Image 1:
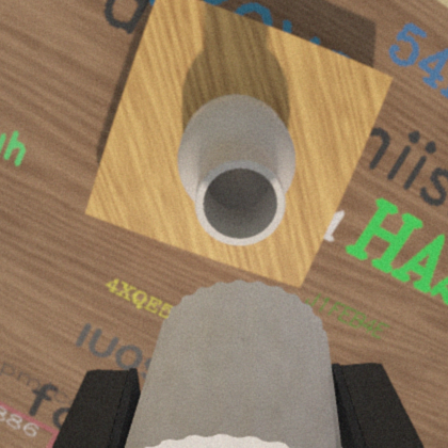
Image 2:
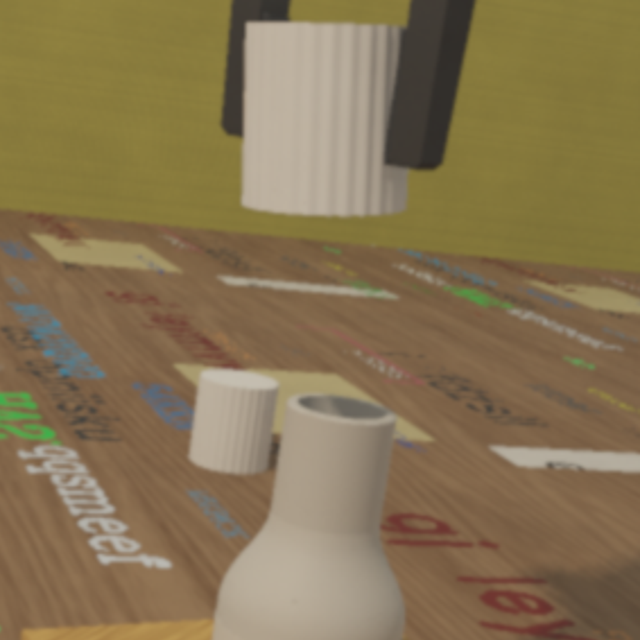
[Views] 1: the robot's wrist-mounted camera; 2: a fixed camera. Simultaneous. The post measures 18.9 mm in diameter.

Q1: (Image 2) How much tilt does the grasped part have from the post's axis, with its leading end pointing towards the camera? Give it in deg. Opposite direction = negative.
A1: -1

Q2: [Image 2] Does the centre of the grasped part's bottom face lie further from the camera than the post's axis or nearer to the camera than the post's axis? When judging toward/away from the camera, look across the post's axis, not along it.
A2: nearer

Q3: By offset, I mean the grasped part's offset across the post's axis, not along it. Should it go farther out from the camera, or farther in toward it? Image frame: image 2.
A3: Farther out from the camera, 9.3 mm.

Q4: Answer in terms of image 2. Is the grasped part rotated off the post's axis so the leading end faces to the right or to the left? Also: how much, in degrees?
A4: 6 degrees right

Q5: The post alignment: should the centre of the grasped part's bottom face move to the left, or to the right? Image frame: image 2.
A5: right

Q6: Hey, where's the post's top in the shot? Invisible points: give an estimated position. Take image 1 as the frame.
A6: (240, 204)

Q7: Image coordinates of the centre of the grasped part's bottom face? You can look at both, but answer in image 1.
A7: (242, 350)

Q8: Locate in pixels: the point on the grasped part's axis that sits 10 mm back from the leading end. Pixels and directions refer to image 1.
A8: (239, 395)

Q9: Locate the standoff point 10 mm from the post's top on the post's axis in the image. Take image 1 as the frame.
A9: (241, 221)

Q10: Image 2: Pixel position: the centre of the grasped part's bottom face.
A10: (324, 206)

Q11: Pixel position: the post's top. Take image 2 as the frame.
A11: (342, 407)

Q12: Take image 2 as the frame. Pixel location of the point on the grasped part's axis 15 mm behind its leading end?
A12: (327, 111)

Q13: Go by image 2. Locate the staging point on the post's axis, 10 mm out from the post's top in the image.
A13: (350, 350)

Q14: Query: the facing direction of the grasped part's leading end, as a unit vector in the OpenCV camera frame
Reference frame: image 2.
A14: [-0.02, 0.98, 0.19]

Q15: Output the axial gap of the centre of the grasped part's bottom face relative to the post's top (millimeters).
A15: 34.2

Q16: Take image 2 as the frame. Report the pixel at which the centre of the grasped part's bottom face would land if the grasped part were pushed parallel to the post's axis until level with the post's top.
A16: (293, 412)

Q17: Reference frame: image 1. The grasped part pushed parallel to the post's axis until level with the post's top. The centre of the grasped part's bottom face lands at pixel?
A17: (238, 257)

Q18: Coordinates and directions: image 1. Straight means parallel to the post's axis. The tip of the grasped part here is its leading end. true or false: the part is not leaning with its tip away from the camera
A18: true

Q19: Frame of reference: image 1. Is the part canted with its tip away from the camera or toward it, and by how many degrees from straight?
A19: Tip toward the camera, 5°

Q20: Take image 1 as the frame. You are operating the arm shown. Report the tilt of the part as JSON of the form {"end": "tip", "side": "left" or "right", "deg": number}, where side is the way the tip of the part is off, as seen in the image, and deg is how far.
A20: {"end": "tip", "side": "right", "deg": 5}

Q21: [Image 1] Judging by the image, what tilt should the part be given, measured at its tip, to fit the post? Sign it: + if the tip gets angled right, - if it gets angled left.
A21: -5°
